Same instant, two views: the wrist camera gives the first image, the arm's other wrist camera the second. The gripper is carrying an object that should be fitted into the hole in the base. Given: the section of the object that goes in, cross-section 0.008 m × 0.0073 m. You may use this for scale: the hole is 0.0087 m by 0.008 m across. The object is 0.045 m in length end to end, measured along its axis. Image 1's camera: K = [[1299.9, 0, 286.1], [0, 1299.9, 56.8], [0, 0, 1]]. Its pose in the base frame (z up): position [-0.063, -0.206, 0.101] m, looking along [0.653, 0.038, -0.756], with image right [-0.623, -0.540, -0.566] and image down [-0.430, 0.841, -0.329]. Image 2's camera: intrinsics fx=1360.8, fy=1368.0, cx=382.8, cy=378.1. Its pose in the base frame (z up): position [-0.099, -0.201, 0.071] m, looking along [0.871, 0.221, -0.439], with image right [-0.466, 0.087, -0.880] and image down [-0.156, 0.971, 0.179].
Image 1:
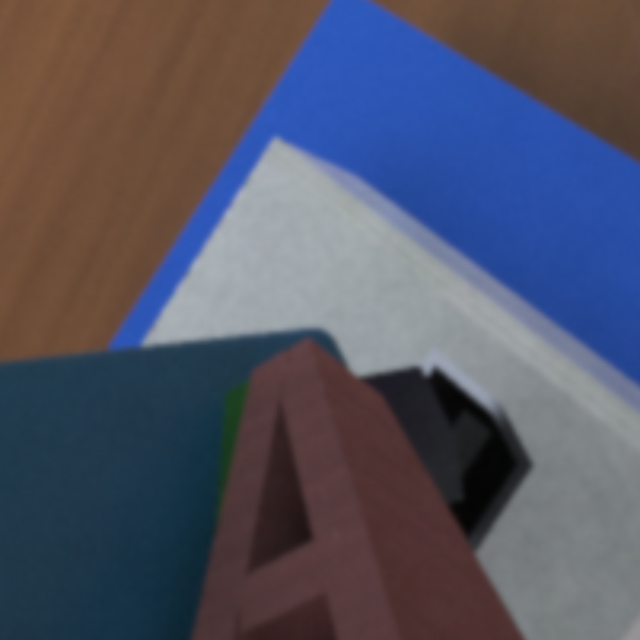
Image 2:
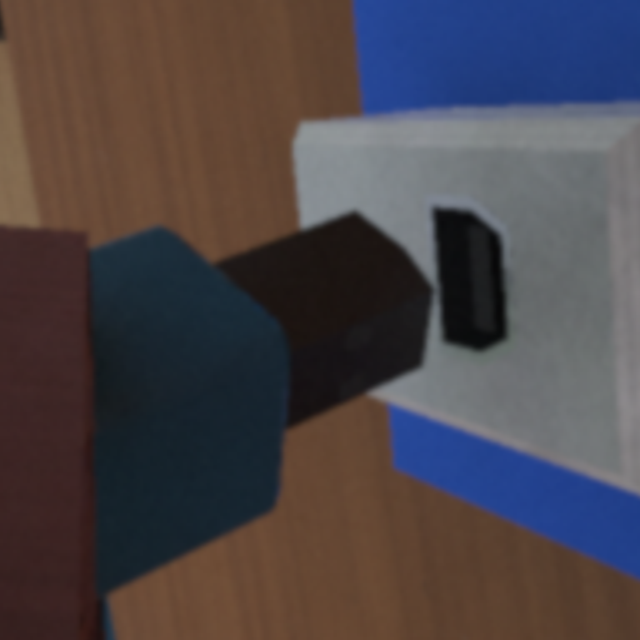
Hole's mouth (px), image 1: [442, 463]
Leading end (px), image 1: [396, 455]
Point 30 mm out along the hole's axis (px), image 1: [109, 398]
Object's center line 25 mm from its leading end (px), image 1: [113, 540]
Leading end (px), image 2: [391, 295]
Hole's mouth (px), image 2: [470, 280]
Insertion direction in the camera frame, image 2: [0.88, -0.18, 0.44]
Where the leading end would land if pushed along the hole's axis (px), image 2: [470, 281]
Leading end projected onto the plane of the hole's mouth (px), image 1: [441, 464]
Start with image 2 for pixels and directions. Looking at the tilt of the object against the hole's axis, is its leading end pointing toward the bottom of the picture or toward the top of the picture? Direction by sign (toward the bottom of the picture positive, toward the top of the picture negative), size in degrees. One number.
-11
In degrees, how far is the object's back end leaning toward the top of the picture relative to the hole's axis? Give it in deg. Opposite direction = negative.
-11
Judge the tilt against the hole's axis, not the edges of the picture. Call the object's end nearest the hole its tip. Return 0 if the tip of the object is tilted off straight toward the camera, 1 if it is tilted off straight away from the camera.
1
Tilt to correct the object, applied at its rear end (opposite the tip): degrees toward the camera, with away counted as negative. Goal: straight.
-8°
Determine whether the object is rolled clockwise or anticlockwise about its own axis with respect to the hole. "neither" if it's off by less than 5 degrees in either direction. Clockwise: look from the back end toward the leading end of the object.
Clockwise
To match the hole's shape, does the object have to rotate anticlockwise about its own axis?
Yes
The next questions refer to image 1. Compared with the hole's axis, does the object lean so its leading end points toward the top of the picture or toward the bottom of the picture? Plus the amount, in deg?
Up, 13 degrees
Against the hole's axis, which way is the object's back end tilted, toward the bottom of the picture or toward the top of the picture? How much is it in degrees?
Down, 13 degrees
